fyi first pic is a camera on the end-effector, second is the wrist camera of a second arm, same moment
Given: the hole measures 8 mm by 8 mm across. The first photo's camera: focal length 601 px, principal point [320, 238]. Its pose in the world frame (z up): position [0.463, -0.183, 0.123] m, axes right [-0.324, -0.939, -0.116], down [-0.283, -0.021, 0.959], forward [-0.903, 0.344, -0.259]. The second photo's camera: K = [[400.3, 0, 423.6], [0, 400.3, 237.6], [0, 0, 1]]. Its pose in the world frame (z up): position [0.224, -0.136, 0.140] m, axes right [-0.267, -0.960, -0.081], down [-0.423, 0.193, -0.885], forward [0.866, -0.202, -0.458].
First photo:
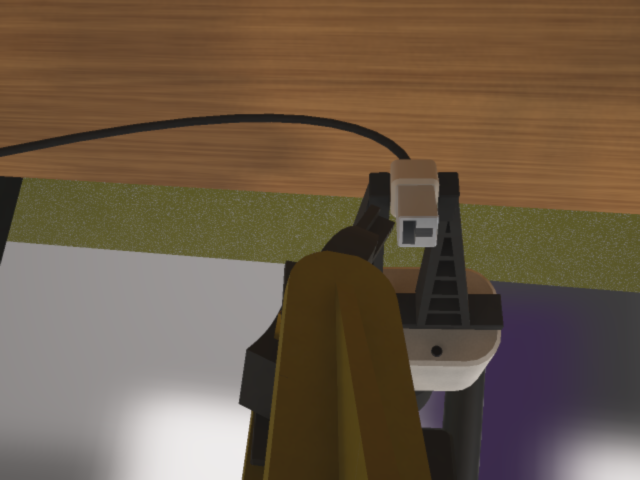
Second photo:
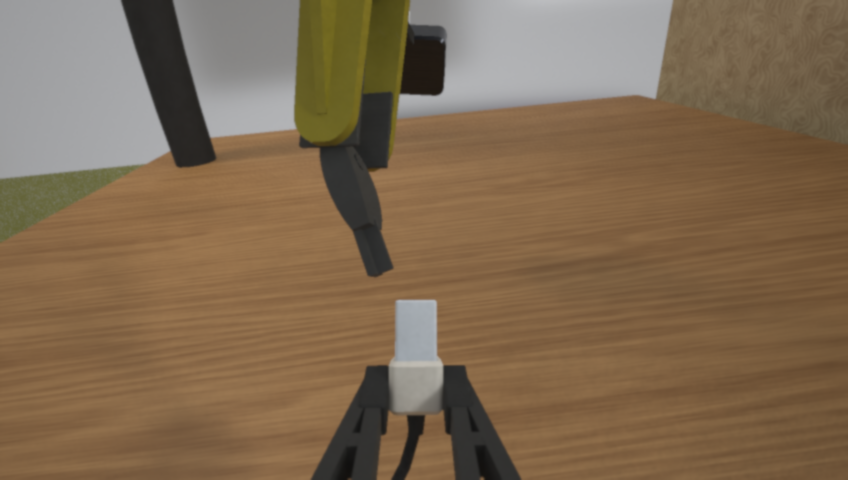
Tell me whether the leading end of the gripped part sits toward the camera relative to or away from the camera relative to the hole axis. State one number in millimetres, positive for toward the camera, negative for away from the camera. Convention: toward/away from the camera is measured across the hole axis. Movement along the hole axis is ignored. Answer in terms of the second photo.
-10.5
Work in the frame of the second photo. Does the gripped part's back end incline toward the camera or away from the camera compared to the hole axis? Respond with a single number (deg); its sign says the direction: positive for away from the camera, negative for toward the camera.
5
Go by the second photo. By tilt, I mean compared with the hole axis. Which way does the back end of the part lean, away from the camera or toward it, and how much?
Away from the camera, 5 degrees.
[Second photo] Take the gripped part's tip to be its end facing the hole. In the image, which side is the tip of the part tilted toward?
Right
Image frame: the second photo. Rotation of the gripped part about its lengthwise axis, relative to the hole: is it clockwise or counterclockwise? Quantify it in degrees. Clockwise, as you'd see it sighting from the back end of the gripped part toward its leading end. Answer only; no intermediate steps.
Clockwise, 13 degrees
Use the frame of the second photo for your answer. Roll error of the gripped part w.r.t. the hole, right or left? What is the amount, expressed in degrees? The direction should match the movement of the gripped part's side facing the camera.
Left, 13 degrees
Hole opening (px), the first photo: [417, 232]
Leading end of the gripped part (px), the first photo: [381, 220]
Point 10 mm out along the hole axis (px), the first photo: [420, 256]
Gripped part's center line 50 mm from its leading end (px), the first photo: [292, 355]
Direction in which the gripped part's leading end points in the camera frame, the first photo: [0.41, -0.53, 0.75]
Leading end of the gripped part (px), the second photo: [382, 272]
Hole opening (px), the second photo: [416, 300]
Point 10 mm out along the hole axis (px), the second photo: [416, 262]
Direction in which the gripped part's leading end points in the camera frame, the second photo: [0.34, 0.92, -0.21]
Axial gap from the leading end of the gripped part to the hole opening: 8.0 mm
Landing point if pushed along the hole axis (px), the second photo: [382, 300]
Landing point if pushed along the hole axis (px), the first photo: [381, 201]
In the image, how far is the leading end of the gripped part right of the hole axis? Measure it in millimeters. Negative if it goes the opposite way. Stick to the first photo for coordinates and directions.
-9.1
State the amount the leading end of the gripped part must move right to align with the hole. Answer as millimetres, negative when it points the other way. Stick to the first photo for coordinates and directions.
9.1
